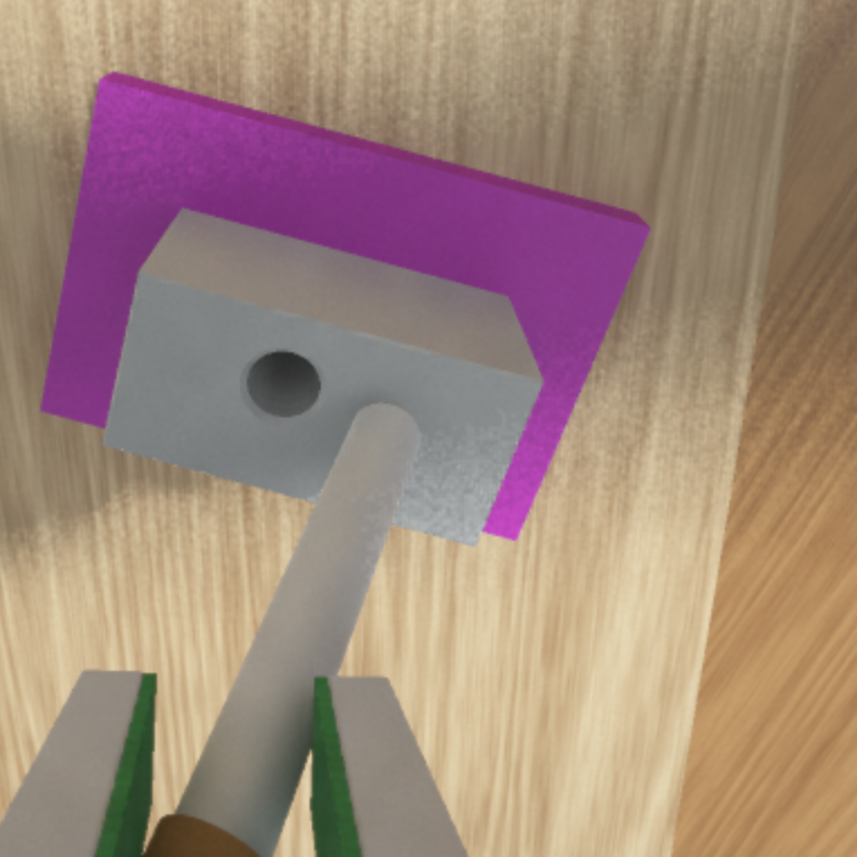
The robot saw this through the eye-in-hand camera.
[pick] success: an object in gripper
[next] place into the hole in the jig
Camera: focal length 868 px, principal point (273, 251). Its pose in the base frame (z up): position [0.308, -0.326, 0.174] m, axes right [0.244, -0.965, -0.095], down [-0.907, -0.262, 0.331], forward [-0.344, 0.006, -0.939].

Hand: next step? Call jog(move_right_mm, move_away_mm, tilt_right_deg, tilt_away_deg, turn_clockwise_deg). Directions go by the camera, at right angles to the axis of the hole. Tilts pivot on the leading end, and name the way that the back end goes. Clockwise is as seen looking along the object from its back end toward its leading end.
jog(-17.6, -4.8, 16, -14, 0)

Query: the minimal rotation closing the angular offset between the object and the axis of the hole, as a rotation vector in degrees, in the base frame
[13, 17, 0]

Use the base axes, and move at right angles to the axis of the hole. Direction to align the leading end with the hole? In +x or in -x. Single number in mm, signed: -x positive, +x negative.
-0.8

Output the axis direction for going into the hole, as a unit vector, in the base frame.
[0.00, 0.00, -1.00]

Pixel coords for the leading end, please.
(388, 427)

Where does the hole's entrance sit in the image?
(283, 387)

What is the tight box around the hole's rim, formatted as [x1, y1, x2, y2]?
[246, 354, 320, 420]

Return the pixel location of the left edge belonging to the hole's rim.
(246, 385)

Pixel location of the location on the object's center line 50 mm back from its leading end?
(273, 710)

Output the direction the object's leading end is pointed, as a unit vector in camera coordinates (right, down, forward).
[0.38, -0.52, 0.77]

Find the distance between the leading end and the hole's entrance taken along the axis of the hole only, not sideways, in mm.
2.0 mm

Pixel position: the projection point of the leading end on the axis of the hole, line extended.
(282, 393)

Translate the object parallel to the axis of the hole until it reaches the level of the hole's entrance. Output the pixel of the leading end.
(388, 420)
